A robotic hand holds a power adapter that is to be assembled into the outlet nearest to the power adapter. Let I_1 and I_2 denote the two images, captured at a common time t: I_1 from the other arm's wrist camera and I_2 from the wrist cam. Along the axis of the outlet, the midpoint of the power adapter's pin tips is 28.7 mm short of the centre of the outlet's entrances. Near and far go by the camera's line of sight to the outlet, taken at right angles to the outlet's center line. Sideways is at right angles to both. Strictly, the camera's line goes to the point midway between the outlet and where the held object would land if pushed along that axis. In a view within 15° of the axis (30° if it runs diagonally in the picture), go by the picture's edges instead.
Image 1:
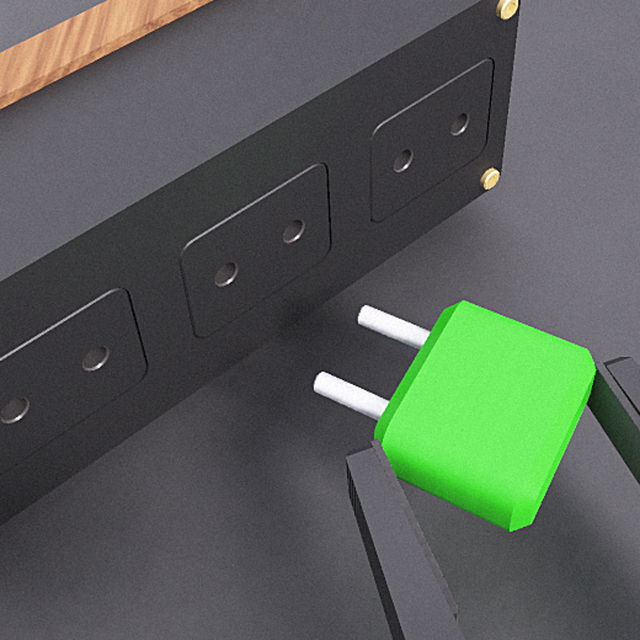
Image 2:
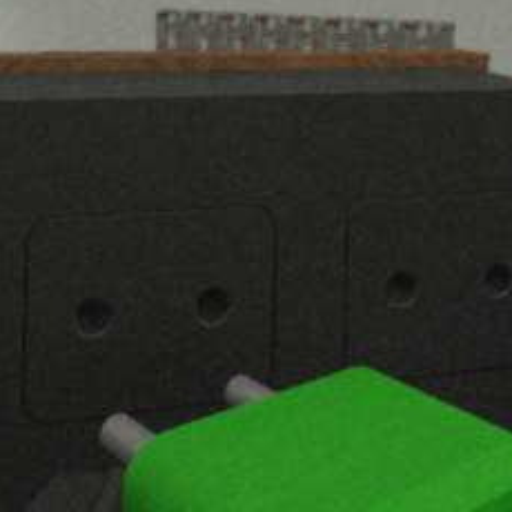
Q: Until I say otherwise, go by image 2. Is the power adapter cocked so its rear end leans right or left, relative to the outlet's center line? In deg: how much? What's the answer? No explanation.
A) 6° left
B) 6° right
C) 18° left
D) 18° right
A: D
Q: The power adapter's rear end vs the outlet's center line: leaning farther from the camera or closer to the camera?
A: Farther
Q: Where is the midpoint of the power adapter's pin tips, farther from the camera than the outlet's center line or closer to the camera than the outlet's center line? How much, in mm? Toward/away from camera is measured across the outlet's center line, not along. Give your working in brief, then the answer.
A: Image 2: tip at [177, 409], outlet at [154, 311]
Image 1: tip at [339, 346], outlet at [260, 252]
Let g be the gap along the axis, d the offset away from image 2's camera, and s the offset to the right in image 2
s ≈ -3.7 mm
In image 2 it looks 12.3 mm out along the axis: 0.36 g + 0.93 d + 0.03 s = 12.3
In image 1 it looks 25.1 mm out along the axis: 0.83 g + 0.56 d - 0.02 s = 25.1
Solving: g = 28.6 mm, d = 2.3 mm
=> Farther, 2.3 mm
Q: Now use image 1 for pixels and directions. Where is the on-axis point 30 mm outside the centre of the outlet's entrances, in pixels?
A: [351, 333]
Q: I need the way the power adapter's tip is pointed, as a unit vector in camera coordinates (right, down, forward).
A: [-0.86, -0.33, 0.40]
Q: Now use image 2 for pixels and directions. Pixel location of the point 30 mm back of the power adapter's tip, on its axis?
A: [322, 500]
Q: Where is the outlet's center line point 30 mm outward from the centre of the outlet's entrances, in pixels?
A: [196, 382]
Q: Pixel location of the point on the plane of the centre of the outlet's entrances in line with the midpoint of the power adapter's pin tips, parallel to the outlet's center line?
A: [140, 336]
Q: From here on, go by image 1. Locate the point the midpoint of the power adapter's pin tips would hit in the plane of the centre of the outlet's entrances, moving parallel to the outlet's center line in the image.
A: [254, 268]
